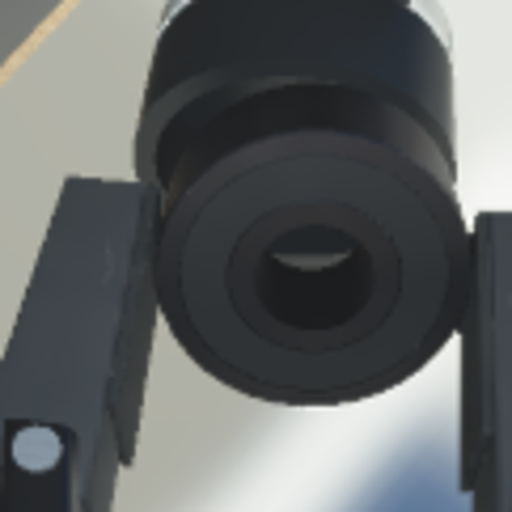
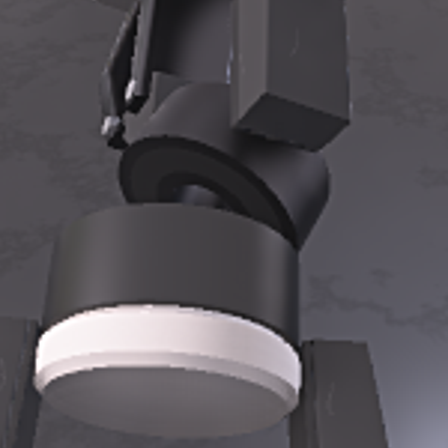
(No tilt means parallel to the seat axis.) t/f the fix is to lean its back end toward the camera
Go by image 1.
false

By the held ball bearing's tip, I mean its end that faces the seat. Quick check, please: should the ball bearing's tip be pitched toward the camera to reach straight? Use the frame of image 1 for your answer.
Yes

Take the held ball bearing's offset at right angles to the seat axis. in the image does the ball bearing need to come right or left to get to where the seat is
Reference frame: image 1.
left

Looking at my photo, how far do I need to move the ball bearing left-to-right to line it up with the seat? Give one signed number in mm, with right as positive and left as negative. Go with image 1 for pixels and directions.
-2.7 mm

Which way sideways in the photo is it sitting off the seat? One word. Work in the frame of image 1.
right

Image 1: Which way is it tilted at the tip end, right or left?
left

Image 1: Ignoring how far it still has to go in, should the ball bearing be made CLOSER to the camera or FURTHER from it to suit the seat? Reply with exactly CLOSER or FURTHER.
FURTHER
